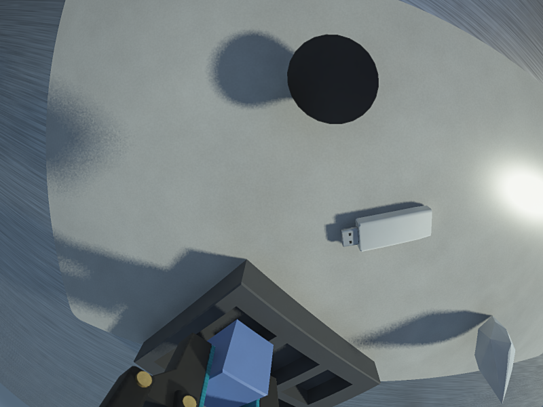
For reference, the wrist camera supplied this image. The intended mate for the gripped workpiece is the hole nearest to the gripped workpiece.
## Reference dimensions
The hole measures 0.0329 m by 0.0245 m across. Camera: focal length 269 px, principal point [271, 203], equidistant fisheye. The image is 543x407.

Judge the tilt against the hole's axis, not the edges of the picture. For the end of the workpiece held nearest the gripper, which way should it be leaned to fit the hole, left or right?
right
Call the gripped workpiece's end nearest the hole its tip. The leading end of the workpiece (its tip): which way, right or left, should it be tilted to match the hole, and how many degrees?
Left, 3°
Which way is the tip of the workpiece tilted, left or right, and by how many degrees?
Right, 3 degrees
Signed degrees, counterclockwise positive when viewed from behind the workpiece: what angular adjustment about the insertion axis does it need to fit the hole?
-2
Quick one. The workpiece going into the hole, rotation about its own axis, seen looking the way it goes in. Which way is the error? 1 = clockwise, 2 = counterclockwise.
2
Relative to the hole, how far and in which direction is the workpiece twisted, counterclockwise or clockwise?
It's twisted 2° counterclockwise.
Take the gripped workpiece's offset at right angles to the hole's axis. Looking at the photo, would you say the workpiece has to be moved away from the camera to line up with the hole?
Yes
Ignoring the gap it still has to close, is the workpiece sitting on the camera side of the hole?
Yes
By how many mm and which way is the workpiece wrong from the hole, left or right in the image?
1.6 mm right
